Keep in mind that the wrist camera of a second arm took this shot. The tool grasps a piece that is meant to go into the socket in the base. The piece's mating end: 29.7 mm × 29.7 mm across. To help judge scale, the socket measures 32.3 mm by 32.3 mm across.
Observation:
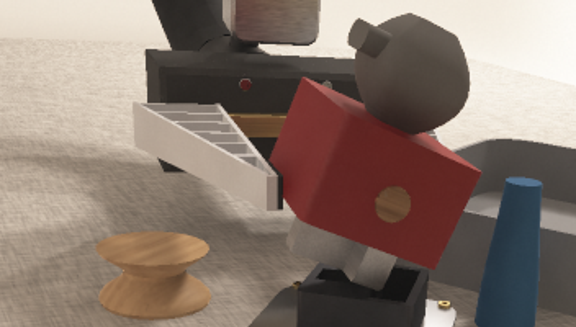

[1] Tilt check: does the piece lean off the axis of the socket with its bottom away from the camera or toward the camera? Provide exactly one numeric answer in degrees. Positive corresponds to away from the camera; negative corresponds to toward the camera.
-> -4
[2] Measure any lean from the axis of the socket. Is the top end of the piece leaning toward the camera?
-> No
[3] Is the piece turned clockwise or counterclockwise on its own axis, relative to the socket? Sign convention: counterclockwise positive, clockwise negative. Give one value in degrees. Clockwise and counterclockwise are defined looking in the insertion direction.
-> 30
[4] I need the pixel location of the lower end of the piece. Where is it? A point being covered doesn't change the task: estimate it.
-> [328, 261]
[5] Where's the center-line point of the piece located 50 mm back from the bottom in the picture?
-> [391, 118]
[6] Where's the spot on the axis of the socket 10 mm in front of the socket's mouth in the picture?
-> [367, 250]
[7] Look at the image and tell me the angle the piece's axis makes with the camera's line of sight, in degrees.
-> 76°
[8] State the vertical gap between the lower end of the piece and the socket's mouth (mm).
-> 6.0 mm
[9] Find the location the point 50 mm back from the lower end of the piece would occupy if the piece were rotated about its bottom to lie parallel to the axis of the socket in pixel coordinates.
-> [334, 104]
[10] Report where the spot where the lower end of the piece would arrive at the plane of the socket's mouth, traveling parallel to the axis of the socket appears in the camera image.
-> [327, 279]
